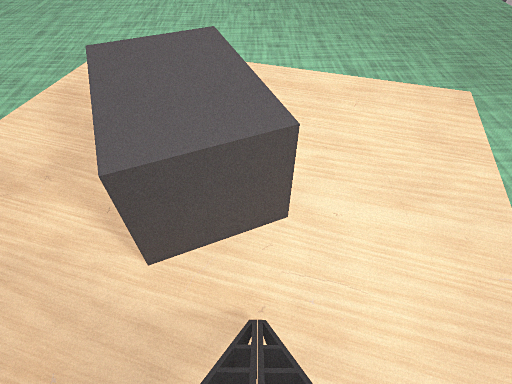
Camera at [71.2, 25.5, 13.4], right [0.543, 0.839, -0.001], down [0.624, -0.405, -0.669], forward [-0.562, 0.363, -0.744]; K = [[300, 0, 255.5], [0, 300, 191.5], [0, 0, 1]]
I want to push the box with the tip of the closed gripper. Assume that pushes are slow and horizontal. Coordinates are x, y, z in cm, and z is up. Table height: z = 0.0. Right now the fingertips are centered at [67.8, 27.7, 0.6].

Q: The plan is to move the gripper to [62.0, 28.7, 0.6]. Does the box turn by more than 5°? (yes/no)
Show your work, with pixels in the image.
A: The push goes from [257, 325] to [213, 218].
In the image, it goes mostly up.
The center of mass is at [185, 130]. Projected to the push's height, it's at [192, 162].
The push's line passes through the center of mass.
Pushing up, through the center of mass, slides it with almost no turn.
Answer: no

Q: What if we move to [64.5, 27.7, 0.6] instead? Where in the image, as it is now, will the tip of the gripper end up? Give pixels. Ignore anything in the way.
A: [219, 264]

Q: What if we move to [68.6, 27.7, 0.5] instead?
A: [269, 345]

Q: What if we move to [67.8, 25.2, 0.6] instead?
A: [200, 363]
